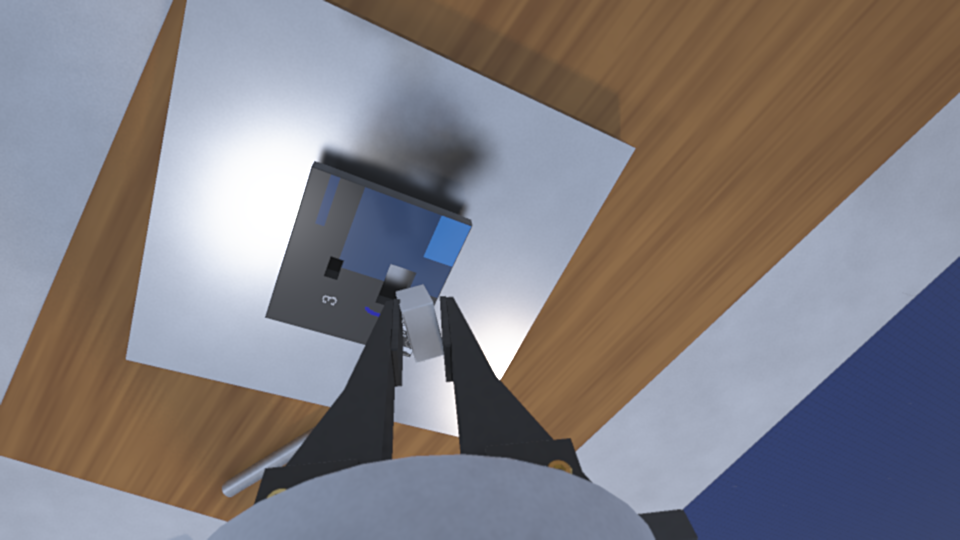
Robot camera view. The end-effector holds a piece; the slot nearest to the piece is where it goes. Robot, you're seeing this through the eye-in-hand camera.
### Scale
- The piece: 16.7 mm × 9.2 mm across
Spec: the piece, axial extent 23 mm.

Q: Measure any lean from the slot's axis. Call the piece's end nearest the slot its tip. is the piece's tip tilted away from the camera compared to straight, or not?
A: yes

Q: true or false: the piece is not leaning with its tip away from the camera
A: false

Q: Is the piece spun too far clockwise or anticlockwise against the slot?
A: anticlockwise

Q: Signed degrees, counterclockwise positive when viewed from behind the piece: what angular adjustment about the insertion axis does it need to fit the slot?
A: -34.1

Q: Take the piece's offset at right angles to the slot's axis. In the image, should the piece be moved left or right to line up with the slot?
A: Left

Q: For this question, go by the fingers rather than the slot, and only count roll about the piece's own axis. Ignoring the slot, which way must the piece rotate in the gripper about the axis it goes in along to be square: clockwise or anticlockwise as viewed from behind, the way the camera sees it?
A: clockwise

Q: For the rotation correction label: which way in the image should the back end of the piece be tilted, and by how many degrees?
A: Left, 5.4°

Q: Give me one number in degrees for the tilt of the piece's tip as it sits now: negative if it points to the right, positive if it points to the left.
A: +5.4°

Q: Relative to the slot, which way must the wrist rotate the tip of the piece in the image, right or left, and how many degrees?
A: Right, 5.4 degrees

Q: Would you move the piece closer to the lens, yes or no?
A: No

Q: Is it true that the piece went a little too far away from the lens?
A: No

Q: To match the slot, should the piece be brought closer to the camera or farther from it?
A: Farther
